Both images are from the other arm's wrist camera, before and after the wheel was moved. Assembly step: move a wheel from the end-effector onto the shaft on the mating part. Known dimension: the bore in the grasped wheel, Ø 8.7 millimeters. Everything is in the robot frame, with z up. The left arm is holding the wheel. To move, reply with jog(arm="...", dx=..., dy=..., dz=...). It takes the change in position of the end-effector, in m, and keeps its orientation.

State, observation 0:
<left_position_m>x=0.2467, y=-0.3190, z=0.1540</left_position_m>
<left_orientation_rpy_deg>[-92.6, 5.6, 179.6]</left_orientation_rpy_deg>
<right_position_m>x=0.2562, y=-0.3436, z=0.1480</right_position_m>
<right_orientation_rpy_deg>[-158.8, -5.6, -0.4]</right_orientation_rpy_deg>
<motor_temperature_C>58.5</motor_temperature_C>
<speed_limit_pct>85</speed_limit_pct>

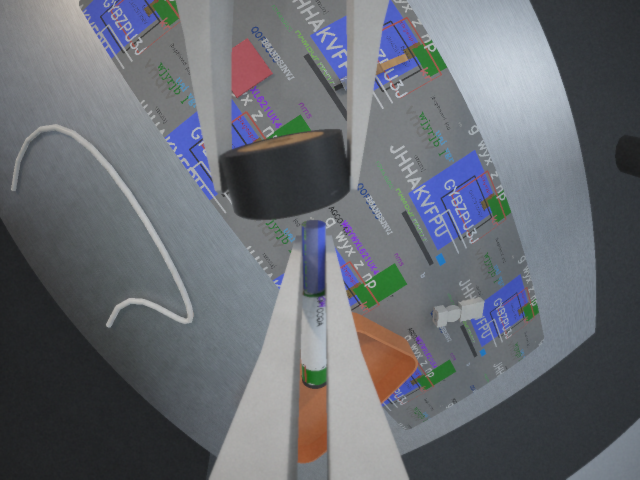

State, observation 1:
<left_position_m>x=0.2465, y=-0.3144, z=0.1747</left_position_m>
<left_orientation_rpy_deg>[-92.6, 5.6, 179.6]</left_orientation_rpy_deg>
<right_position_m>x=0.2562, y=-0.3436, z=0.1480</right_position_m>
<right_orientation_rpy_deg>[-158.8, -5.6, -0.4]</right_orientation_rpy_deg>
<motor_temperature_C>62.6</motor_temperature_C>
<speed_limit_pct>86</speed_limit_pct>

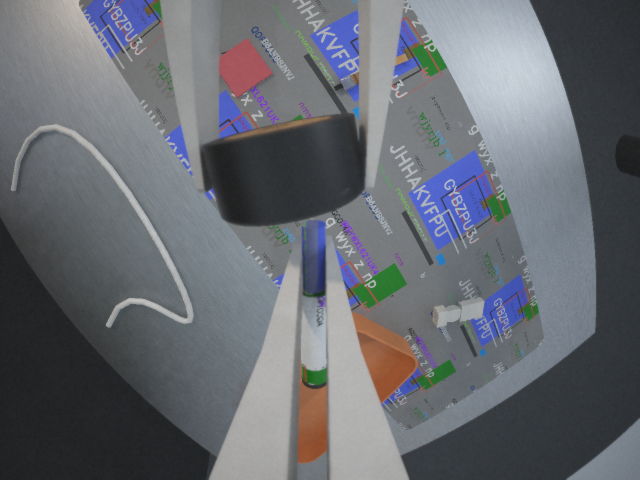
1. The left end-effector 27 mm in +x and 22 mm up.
jog(arm="left", dx=0.0270, dy=0.0000, dz=0.0220)
